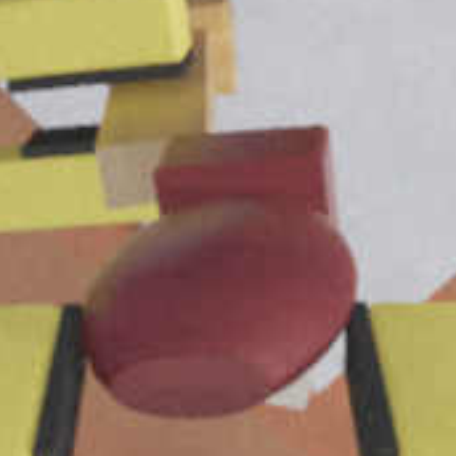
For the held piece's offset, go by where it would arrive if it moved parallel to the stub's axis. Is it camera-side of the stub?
No.
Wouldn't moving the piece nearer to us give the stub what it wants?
Yes
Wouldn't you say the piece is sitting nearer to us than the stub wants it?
No
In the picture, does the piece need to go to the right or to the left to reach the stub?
It needs to go to the left.
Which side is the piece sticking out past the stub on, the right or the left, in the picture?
right
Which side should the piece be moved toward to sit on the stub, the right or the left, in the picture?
left
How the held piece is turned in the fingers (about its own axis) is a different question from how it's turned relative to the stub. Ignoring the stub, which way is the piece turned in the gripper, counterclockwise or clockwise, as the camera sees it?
It's turned counterclockwise in the gripper.
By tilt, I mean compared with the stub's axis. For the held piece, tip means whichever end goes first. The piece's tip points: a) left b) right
b
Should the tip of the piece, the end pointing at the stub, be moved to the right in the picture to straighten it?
No
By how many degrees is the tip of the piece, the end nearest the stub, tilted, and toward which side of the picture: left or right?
8.8° to the right
